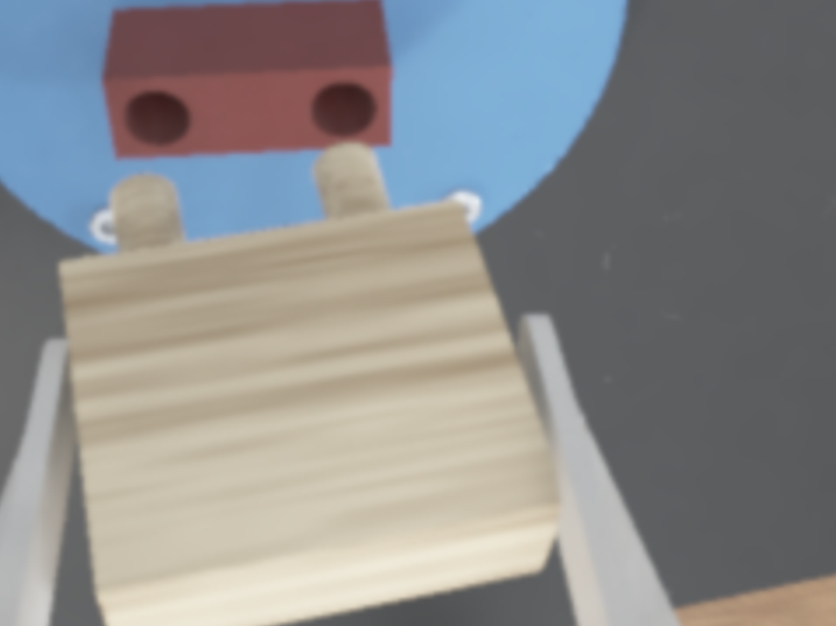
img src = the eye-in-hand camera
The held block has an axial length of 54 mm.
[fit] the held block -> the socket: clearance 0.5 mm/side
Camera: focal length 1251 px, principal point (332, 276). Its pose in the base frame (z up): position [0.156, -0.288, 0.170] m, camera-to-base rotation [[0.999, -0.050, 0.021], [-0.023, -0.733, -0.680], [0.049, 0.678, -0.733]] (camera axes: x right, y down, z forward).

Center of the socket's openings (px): (250, 114)
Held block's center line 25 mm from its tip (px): (282, 342)
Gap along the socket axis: 16.5 mm
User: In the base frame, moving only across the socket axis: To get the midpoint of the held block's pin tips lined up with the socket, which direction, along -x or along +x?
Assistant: +x
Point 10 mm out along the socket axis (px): (250, 159)
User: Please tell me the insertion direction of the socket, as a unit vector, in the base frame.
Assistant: [0.00, 0.00, -1.00]
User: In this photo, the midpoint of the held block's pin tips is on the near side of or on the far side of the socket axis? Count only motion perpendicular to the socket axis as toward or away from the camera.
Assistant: Near side
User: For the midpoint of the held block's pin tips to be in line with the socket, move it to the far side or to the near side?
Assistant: Far side
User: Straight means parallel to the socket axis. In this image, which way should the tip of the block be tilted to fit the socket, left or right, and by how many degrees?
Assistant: Right, 10.1 degrees
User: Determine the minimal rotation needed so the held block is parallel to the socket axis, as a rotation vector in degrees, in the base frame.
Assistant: [-12, -9, 0]
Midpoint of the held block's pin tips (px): (243, 176)
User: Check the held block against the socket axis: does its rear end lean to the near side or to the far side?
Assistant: Far side
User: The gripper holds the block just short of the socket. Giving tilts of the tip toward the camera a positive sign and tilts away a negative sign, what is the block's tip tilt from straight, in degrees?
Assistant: +11.1°
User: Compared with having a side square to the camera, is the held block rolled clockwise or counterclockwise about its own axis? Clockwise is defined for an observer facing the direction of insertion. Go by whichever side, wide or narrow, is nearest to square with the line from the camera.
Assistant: Clockwise
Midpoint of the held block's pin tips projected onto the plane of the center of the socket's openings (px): (244, 100)
